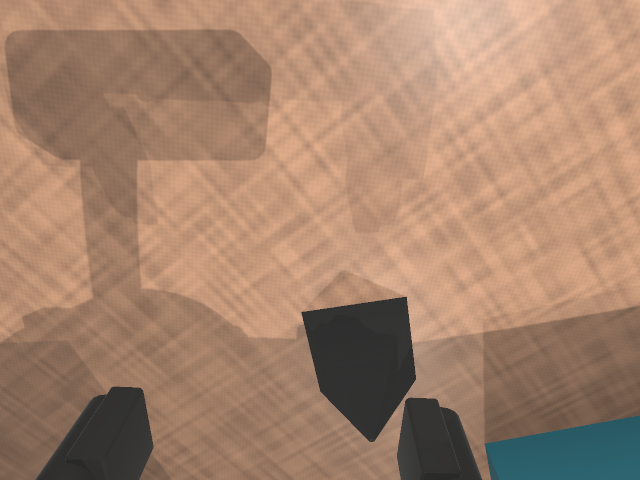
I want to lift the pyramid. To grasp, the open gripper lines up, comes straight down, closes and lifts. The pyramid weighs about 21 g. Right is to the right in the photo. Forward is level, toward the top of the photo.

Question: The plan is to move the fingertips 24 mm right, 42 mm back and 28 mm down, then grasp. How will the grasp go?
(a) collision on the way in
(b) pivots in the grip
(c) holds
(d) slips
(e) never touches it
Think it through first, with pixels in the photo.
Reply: Open fingertips: (267, 442) and (445, 448)
Their height above the table: 25 mm
Way in: clear.
Between the pads: nothing. They close 5 mm to the side of it.
Answer: e

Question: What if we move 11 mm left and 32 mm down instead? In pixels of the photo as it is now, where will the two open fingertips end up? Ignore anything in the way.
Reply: (156, 338) and (352, 346)

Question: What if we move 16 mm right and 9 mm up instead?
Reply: (202, 451) and (476, 462)
